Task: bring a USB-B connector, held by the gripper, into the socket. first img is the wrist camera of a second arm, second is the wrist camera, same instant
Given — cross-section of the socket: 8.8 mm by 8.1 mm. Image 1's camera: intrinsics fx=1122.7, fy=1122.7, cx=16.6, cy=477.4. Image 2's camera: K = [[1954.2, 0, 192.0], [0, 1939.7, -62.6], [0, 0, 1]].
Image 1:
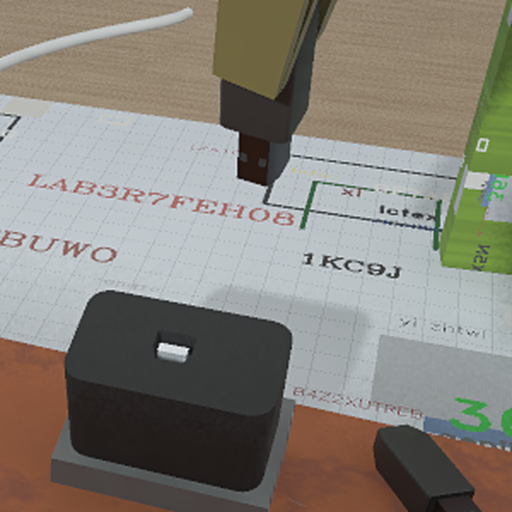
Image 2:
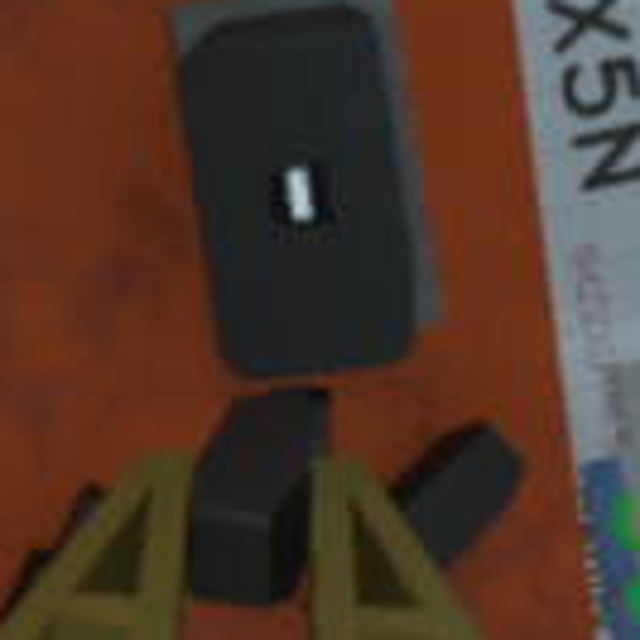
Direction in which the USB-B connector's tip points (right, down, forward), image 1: [0.14, 0.49, 0.86]

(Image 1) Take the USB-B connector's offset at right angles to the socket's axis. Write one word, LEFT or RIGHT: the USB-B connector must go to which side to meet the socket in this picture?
LEFT

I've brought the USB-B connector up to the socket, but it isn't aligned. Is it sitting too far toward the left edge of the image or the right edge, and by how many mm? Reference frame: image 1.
The right edge, 14.0 mm
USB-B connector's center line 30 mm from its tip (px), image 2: [249, 518]
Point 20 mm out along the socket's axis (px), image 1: [175, 283]
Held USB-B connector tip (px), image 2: [296, 420]
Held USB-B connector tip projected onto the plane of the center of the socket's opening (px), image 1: [237, 358]
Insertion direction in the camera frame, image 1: [0.09, 0.55, 0.83]
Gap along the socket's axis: 52.3 mm

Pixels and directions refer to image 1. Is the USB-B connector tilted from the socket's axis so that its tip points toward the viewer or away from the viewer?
Away

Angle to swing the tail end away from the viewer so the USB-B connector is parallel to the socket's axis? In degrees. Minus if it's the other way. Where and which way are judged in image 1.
5
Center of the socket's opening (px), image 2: [298, 195]

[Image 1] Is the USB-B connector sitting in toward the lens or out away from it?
in

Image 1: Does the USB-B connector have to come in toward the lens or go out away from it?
out
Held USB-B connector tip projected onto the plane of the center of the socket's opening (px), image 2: [317, 298]
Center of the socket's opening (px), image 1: [173, 346]
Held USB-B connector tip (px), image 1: [259, 169]
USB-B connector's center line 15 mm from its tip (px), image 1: [264, 103]

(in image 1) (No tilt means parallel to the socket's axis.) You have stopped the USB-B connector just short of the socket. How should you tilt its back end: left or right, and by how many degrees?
Right, 2°
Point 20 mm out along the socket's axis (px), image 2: [290, 226]

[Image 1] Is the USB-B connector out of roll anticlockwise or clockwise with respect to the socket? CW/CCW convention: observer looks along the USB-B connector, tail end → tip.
Clockwise

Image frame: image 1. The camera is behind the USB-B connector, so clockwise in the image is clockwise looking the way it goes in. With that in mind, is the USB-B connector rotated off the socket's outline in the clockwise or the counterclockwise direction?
It's rotated off in the clockwise direction.

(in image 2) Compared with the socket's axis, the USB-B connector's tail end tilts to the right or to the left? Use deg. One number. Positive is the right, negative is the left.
-5

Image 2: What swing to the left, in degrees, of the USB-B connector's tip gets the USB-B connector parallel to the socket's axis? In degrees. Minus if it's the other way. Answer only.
5

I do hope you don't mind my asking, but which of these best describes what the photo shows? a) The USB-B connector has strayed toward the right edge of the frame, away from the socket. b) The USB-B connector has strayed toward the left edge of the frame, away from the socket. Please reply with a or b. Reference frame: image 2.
a

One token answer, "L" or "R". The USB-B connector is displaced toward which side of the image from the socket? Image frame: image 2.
R
